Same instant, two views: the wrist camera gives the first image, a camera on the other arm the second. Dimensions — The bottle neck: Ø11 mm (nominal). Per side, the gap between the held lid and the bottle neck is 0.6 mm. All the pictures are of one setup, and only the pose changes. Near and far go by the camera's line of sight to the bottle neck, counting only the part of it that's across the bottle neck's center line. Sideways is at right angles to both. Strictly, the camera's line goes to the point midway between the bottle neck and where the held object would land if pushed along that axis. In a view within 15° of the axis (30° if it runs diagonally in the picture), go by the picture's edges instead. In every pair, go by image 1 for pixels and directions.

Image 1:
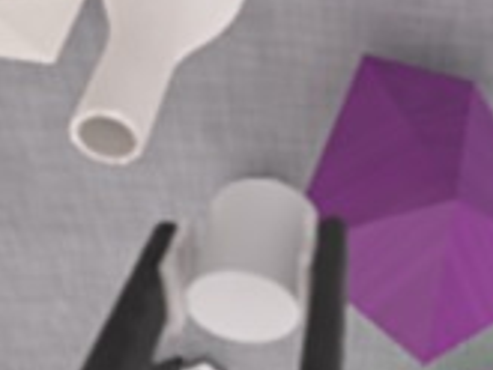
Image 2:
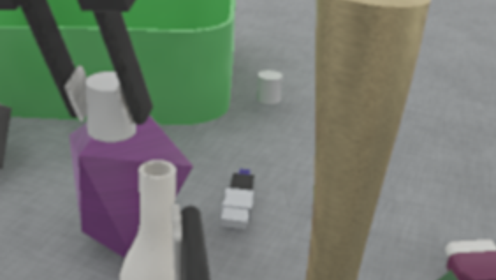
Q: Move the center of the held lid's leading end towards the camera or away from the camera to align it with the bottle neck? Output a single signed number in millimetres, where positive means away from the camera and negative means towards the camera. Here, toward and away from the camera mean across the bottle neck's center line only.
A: -4
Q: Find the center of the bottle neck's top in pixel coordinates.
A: (107,137)
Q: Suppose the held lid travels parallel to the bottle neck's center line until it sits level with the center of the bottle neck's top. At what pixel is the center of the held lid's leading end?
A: (268,201)
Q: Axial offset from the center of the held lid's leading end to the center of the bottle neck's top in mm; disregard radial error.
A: 3 mm

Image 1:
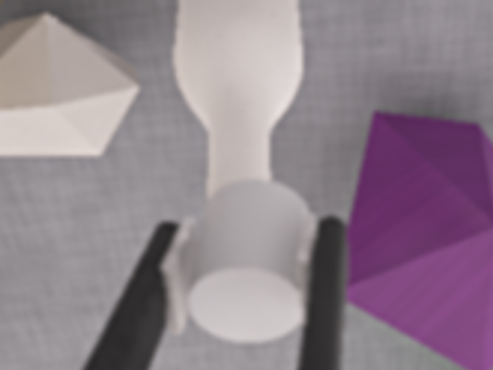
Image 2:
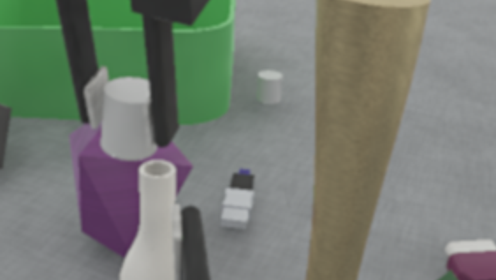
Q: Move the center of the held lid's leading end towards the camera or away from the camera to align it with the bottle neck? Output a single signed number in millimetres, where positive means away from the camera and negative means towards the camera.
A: 11
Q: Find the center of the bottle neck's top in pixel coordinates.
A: (239,212)
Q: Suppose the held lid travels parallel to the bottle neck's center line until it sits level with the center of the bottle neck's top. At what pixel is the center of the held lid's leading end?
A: (256,164)
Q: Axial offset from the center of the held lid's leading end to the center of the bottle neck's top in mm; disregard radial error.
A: 12 mm

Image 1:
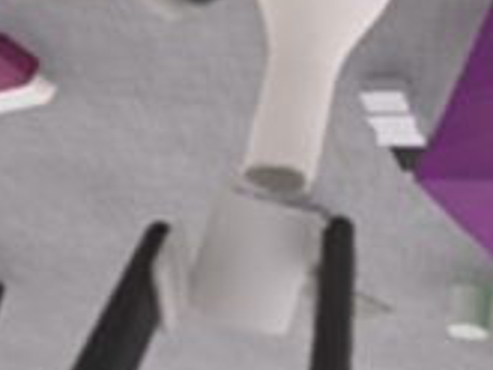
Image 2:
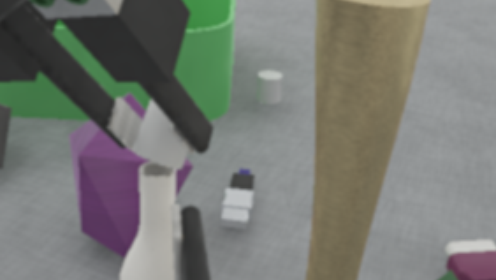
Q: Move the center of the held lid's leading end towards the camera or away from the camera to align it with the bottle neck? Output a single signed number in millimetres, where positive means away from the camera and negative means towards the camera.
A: 0
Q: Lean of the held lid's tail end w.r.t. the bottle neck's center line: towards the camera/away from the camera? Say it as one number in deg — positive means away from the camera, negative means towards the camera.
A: 27
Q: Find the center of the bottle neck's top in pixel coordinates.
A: (277,179)
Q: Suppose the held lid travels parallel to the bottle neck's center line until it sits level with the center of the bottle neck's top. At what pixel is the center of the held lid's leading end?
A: (277,178)
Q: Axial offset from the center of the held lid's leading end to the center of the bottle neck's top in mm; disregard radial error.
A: 4 mm

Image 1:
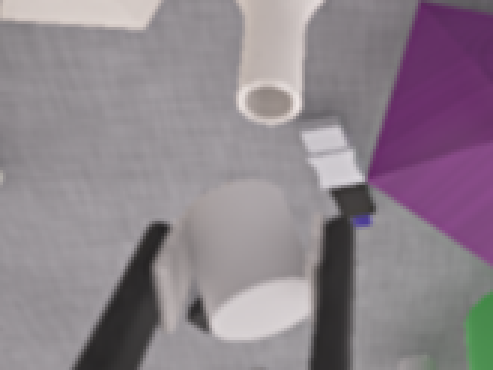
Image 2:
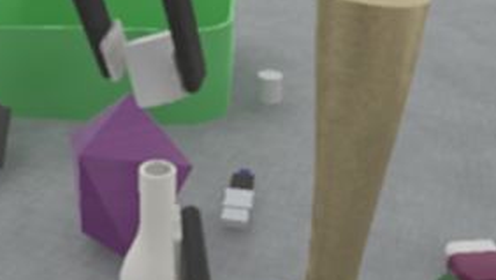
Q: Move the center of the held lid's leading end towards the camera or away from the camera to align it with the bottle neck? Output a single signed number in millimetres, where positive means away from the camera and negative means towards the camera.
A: 2
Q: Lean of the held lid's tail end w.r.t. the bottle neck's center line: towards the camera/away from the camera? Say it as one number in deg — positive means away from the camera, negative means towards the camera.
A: 2
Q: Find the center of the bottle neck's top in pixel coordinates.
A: (268,103)
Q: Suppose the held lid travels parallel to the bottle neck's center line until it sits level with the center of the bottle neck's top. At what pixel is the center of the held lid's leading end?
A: (244,93)
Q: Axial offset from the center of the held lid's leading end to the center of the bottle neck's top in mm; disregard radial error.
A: 26 mm
